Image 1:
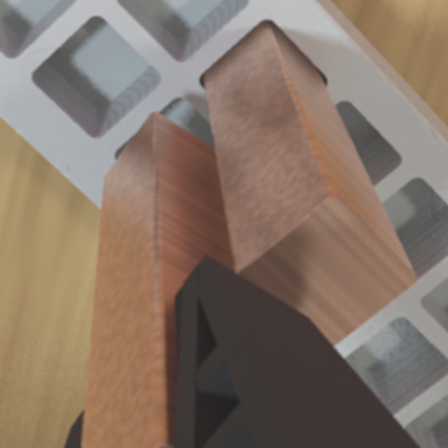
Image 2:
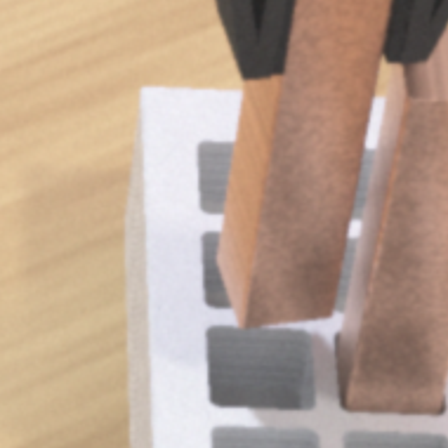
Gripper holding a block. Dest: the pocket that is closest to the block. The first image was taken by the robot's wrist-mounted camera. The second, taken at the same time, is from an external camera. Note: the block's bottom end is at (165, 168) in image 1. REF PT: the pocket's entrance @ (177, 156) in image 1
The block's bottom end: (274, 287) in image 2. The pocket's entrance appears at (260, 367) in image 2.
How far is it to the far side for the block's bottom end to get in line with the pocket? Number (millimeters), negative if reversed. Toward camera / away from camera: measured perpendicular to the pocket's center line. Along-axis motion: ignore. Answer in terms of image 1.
4
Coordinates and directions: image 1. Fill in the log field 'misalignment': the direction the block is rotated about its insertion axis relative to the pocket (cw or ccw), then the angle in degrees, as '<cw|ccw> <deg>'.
ccw 12
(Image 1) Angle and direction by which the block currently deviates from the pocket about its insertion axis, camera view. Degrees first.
12° counterclockwise
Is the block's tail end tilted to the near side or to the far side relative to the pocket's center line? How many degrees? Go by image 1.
0°
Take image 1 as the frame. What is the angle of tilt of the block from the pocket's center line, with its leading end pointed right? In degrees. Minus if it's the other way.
0
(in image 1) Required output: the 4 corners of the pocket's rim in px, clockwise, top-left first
(110, 155), (179, 93), (244, 157), (175, 217)
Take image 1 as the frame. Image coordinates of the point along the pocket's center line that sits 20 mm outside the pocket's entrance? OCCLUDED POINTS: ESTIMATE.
(181, 202)
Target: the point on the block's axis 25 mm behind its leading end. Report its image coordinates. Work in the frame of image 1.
(168, 234)
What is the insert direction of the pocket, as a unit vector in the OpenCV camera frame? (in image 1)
[-0.02, -0.35, 0.94]
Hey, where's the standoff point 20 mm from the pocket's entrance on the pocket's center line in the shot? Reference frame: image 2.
(274, 288)
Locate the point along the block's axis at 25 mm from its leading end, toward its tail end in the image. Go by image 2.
(292, 184)
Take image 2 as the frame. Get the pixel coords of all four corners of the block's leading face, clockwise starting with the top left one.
(215, 257), (308, 246), (334, 318), (239, 330)
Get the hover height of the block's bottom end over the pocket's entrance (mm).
15
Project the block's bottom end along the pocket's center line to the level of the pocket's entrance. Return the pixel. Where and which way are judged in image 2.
(264, 346)
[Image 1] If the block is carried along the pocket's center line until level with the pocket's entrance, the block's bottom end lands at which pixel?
(163, 137)
